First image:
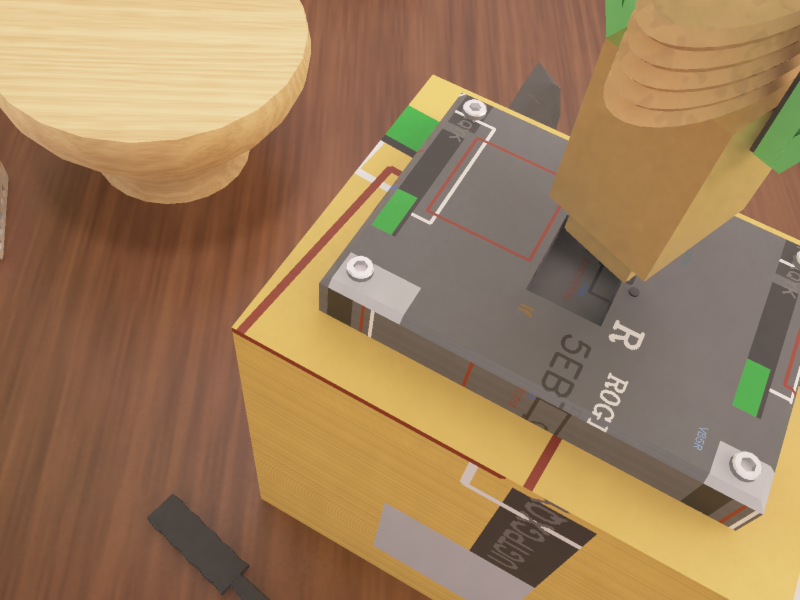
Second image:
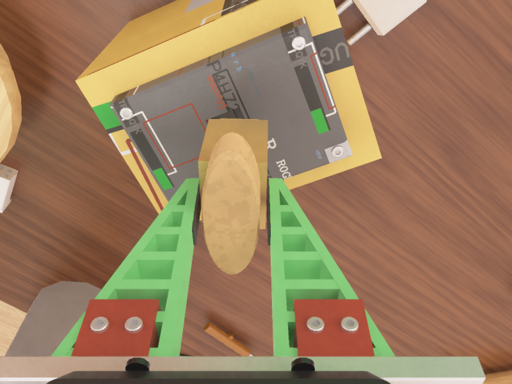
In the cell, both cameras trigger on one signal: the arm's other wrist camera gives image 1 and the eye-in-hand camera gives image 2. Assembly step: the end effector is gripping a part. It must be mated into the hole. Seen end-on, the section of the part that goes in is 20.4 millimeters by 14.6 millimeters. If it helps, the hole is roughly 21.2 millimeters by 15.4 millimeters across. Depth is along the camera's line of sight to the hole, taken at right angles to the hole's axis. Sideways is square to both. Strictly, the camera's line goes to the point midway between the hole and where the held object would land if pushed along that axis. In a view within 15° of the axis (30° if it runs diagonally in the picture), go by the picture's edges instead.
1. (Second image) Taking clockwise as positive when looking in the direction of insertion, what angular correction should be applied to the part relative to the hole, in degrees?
-23°
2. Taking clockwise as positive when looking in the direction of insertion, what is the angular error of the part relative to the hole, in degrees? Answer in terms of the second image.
23°
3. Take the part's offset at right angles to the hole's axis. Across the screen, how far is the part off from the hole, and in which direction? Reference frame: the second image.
3.1 mm to the right
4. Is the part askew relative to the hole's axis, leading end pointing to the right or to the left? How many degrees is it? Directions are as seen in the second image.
1° right
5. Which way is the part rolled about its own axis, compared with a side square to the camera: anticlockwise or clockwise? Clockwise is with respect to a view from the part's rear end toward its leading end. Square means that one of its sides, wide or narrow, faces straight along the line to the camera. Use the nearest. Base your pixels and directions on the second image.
Anticlockwise
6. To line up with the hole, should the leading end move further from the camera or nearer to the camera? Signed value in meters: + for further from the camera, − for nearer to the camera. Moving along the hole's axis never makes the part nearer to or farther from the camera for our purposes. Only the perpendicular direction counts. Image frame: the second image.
0.0038
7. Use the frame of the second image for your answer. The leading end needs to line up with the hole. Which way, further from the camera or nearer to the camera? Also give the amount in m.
0.0038 m further
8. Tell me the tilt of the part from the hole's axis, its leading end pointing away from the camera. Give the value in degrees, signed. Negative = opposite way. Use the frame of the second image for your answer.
-1
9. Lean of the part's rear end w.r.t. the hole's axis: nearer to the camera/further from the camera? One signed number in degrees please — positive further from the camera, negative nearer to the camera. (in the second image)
1
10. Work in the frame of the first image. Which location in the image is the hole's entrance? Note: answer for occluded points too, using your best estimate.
[583, 268]
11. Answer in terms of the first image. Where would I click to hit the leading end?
[631, 231]
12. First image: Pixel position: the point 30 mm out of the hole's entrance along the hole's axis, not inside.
[639, 161]
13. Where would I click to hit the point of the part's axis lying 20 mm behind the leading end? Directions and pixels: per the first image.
[673, 152]
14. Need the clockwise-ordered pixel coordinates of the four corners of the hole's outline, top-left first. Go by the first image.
[567, 214], [637, 248], [601, 326], [525, 289]
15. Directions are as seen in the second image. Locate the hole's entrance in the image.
[232, 135]
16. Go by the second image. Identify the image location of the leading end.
[239, 141]
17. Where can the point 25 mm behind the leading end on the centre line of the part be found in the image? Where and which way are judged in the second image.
[236, 173]
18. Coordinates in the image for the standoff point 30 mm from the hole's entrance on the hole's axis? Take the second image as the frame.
[229, 170]
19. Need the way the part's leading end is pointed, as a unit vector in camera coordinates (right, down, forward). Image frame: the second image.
[0.03, -0.55, 0.84]
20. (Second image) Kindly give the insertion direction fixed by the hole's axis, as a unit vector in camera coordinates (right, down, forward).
[0.00, -0.54, 0.84]
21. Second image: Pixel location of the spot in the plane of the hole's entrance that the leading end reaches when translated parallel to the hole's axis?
[240, 127]
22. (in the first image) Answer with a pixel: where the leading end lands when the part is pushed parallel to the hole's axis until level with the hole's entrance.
[607, 271]
